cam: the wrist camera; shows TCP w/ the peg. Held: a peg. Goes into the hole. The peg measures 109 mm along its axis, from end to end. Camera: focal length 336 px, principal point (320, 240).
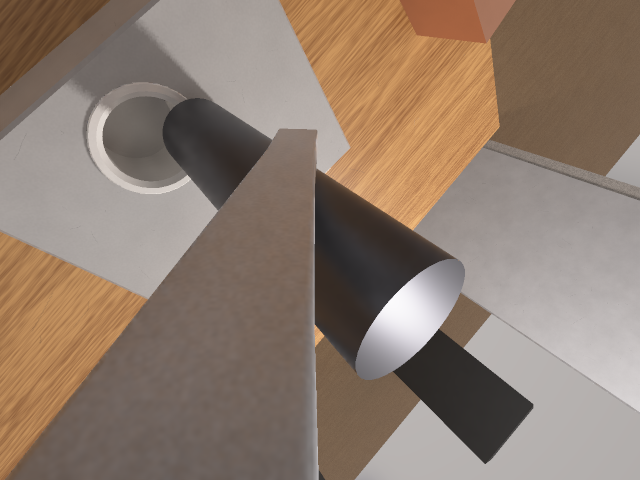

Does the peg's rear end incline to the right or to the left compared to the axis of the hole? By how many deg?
left, 1 deg

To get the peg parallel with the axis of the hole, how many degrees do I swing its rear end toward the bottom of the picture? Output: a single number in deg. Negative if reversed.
-1

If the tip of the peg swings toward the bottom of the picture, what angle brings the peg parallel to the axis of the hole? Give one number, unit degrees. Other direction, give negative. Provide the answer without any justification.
1

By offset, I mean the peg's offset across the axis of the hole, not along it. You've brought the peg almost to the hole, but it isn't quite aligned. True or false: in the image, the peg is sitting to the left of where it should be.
False

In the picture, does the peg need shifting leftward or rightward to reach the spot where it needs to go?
It needs shifting leftward.
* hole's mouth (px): (153, 143)
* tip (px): (199, 134)
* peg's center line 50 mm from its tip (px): (259, 187)
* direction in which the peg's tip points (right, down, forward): [-0.58, -0.50, 0.64]
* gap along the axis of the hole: 2.3 mm
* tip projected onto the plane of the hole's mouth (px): (197, 133)
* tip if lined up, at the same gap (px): (155, 144)
